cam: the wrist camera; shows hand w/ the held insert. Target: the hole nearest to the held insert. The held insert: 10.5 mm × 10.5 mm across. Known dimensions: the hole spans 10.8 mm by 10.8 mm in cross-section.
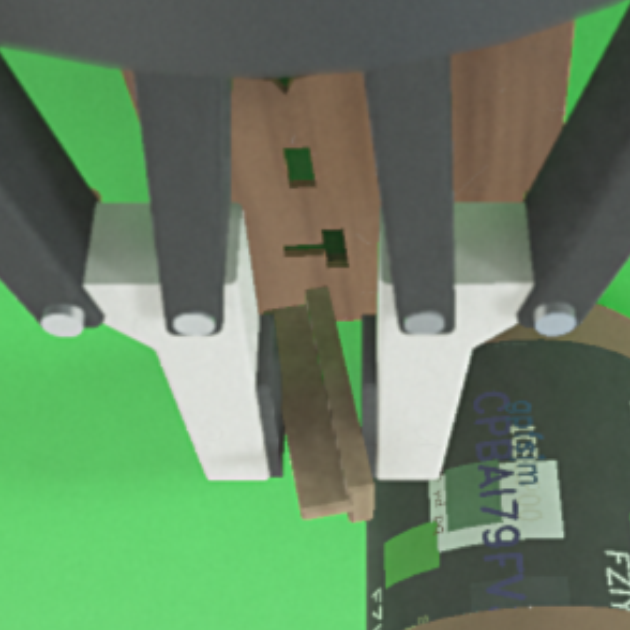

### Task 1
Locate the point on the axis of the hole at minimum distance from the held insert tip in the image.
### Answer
(313, 321)
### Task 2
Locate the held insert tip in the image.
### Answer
(296, 308)
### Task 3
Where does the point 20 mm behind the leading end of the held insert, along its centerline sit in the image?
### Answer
(317, 414)
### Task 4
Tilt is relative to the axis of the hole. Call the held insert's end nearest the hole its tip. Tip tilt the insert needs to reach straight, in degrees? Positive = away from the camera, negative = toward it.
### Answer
-3°
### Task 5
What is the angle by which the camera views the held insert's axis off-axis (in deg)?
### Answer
53
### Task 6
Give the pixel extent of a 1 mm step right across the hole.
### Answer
5.9
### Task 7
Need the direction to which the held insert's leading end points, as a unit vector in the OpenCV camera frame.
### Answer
[-0.20, -0.82, 0.54]
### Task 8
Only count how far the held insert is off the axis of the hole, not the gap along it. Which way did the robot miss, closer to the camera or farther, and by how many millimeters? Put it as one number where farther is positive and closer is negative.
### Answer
-4 mm
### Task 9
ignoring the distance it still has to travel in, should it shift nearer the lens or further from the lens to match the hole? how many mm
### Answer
further from the lens, 4 mm
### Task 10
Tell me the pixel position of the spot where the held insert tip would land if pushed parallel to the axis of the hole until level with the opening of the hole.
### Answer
(298, 236)
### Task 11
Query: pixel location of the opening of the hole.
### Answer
(314, 250)
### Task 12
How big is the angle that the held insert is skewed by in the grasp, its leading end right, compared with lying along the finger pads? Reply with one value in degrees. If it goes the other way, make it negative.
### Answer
-11
